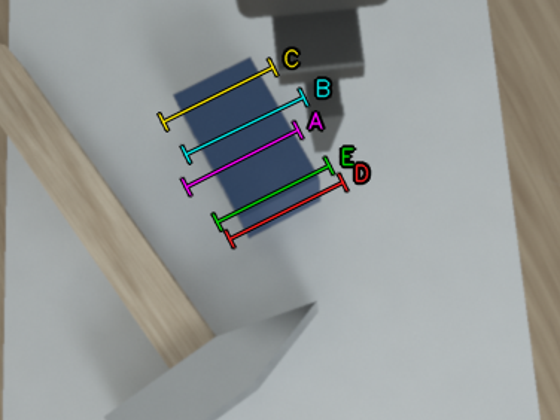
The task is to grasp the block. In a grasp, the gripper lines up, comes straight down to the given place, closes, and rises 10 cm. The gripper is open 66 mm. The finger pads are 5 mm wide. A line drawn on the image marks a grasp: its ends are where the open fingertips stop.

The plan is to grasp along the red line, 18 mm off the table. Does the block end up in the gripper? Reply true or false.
false
